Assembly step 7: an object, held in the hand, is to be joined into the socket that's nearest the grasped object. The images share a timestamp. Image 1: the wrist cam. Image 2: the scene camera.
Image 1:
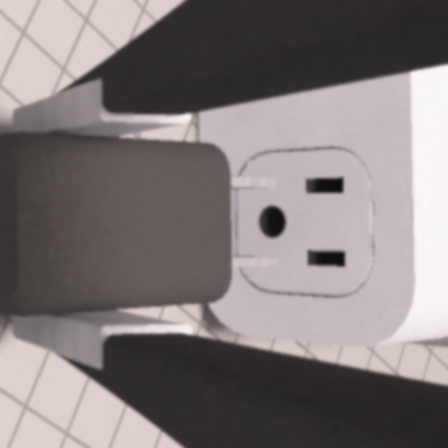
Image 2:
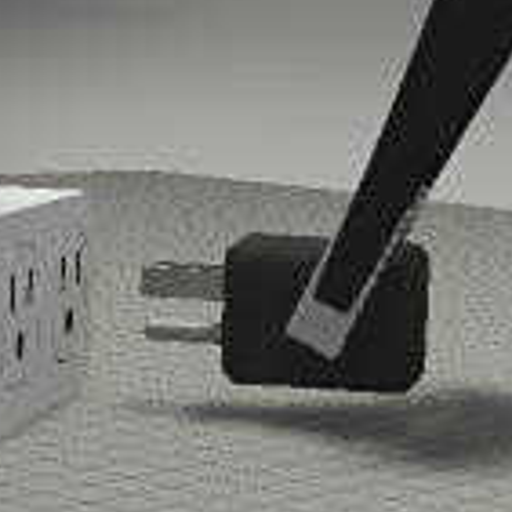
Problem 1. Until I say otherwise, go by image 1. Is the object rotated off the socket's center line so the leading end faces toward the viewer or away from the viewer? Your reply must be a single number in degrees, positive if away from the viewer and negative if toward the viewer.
0
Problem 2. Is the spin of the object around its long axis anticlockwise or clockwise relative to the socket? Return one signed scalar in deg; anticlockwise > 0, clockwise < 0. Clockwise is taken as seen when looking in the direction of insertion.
0
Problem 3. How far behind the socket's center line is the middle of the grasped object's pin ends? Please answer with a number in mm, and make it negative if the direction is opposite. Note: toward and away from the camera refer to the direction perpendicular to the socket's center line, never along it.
0.5
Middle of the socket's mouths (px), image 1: x=300, y=221
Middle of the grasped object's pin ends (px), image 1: x=236, y=221
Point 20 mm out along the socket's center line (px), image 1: x=227, y=221
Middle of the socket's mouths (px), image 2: x=69, y=294
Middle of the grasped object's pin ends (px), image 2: x=146, y=301
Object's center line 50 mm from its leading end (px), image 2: x=377, y=316
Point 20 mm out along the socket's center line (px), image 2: x=160, y=300
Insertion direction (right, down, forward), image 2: [-0.99, -0.07, 0.08]
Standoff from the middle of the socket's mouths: 16.9 mm
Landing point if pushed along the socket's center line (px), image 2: x=69, y=296
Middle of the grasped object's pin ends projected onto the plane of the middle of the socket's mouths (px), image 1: x=297, y=222
